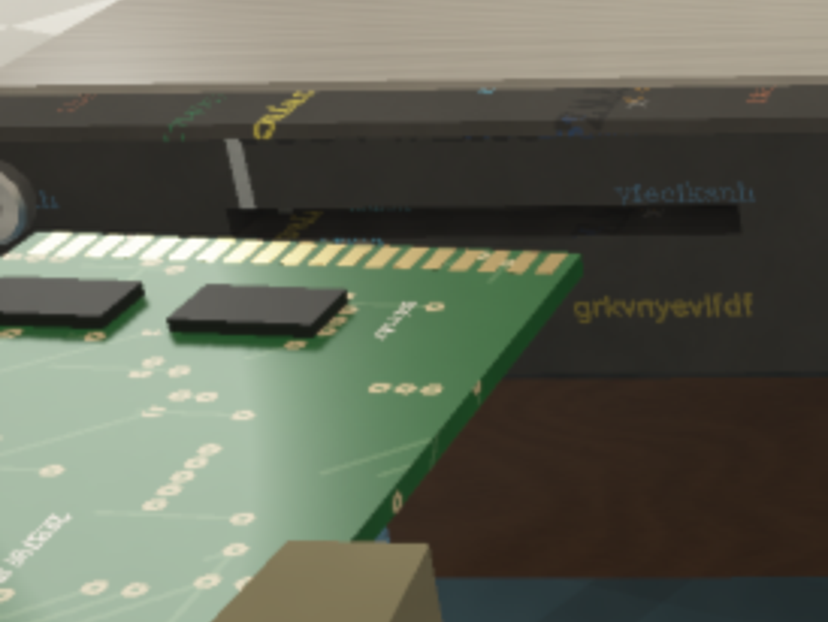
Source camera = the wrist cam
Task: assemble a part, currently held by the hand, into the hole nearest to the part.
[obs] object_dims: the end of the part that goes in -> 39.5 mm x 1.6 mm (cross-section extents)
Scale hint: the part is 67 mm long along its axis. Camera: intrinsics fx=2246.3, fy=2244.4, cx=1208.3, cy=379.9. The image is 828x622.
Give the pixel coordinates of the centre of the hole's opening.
[483, 221]
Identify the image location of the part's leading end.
[310, 252]
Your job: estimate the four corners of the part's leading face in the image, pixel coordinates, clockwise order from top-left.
[40, 231], [580, 252], [583, 272], [44, 251]
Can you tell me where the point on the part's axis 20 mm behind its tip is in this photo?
[178, 374]
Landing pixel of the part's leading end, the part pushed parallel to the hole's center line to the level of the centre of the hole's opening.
[389, 178]
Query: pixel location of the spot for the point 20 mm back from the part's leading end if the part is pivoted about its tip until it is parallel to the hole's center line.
[185, 369]
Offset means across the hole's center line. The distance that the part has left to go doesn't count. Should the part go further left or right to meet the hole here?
right
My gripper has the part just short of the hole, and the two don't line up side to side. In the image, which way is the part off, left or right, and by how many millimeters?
Left, 7 mm
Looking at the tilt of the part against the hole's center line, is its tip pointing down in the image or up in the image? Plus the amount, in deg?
0.9° up
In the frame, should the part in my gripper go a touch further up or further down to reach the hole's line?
down
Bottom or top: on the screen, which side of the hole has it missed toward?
top
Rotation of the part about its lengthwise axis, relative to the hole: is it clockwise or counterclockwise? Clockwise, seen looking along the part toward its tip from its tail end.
Clockwise
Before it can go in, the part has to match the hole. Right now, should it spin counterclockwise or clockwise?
counterclockwise
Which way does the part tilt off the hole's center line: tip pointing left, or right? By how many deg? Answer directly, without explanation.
1.5° right
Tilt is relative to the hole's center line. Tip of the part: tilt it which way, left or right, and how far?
1.5° to the left
